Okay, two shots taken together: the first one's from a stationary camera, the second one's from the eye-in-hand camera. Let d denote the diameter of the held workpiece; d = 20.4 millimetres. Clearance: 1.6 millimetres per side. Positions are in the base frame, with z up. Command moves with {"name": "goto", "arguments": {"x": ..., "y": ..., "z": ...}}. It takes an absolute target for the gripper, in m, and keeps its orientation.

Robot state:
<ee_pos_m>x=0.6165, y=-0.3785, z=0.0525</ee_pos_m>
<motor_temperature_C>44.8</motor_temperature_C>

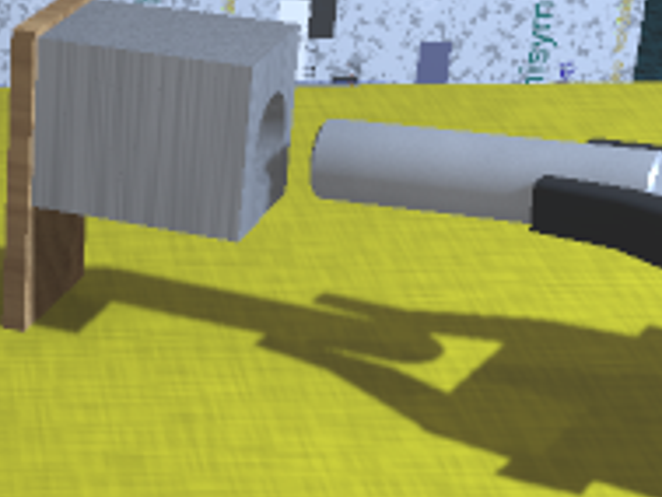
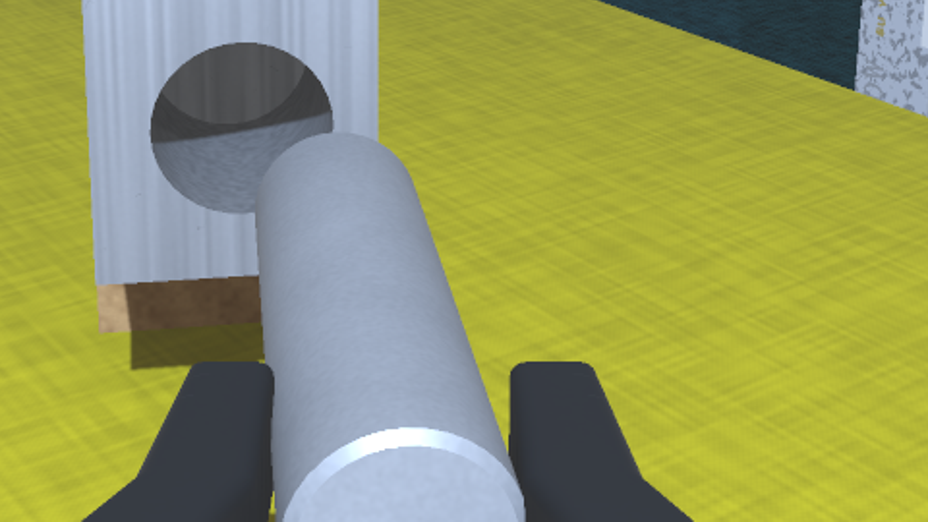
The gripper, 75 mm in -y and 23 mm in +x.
{"name": "goto", "arguments": {"x": 0.6395, "y": -0.4535, "z": 0.0525}}
